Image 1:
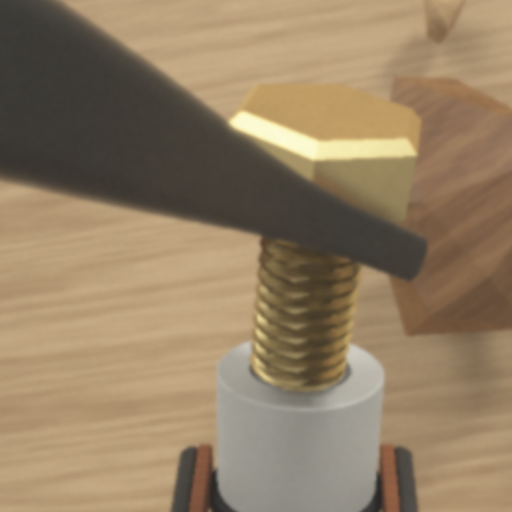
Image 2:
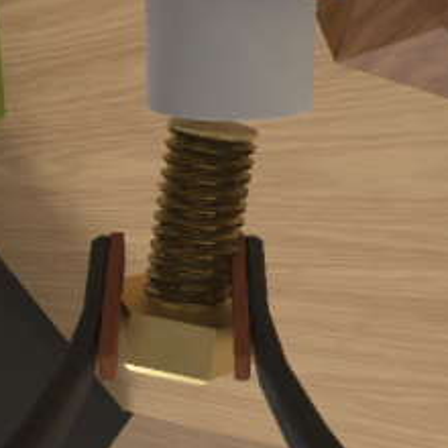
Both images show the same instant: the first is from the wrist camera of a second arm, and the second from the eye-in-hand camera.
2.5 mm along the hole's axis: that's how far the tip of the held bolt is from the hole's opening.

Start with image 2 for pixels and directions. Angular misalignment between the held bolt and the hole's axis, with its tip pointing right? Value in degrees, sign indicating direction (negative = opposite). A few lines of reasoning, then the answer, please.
Tip at (213, 124)
30 mm back along its center line: (187, 292)
If it were straight, that would be at (213, 292)
The difference has a component of 25.5 px left
At about 5.69 px/mm, that's 25.5 / 5.69 = 4.5 mm
Its tail end leans asin(4.5 / 30) = 9° that way, so its tip points right
Answer: 9
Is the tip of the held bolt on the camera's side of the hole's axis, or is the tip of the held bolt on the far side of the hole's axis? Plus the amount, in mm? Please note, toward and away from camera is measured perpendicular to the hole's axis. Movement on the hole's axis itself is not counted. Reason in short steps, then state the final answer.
Image 2: tip at (213, 124), hole at (229, 106)
Image 1: tip at (297, 366), hole at (300, 368)
Let g be the gap along the axis, d the offset away from image 2's camera, and s the offset to the right in image 2
s ≈ -2.6 mm
In image 2 it looks 3.0 mm out along the axis: 0.99 g - 0.17 d = 3.0
In image 1 it looks -0.5 mm across the axis (right is positive): 0.71 d - 0.71 s = -0.5
Solving: g = 2.5 mm, d = -3.3 mm
Answer: Camera's side, 3.3 mm
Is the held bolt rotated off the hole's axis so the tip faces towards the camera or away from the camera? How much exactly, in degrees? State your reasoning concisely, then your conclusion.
Tip at (213, 124)
30 mm back along its center line: (187, 292)
If it were straight, that would be at (213, 292)
The difference has a component of 2.2 px towards the camera
At about 2.05 px/mm, that's 2.2 / 2.05 = 1.1 mm
Its tail end leans asin(1.1 / 30) = 2° that way, so its tip points away from the camera
Answer: Away, 2°
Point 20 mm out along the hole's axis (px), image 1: (304, 254)
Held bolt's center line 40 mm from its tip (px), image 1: (328, 122)
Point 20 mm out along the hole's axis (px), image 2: (228, 218)
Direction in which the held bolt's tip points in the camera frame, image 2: [0.15, -0.96, -0.23]
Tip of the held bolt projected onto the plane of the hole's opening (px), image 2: (213, 109)
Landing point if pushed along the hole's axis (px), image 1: (297, 379)
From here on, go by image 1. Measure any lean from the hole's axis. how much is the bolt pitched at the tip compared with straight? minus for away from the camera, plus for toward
-8°
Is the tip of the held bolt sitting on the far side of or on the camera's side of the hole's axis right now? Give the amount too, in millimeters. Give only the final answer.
Camera's side, 4.2 mm
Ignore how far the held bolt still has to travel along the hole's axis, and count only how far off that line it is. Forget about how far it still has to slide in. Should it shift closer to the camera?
No
